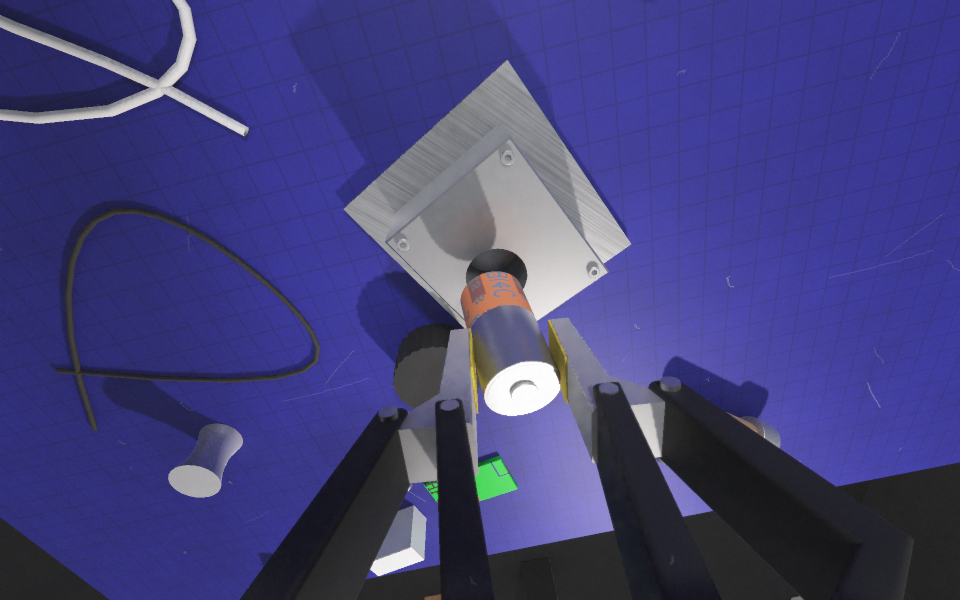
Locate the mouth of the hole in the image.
(496, 277)
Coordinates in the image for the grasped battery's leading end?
(491, 297)
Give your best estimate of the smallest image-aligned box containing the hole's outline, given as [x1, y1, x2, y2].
[465, 248, 527, 304]
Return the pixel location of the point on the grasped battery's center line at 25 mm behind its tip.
(505, 338)
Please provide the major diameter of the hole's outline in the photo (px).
62
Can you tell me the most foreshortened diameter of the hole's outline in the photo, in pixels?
55
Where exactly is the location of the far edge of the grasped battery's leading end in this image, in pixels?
(495, 319)
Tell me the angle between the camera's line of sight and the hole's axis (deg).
27
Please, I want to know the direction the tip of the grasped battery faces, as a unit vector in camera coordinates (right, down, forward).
[-0.19, -0.61, 0.77]
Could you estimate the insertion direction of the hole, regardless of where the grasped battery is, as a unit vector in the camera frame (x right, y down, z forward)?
[-0.06, -0.49, 0.87]
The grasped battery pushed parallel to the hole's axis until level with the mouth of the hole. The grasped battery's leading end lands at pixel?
(488, 280)
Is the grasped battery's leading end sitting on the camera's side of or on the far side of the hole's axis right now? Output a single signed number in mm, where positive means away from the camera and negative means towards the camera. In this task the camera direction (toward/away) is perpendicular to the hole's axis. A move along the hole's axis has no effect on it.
0.8
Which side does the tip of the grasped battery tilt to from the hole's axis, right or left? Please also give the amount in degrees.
6° left
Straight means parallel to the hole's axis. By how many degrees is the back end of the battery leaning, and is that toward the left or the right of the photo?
6°, toward the right.
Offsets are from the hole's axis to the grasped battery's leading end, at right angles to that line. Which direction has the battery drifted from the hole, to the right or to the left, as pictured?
It has drifted to the left.
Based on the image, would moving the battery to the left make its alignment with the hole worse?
Yes
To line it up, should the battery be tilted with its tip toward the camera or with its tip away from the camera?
Tilt it 10° with its tip away from the camera.
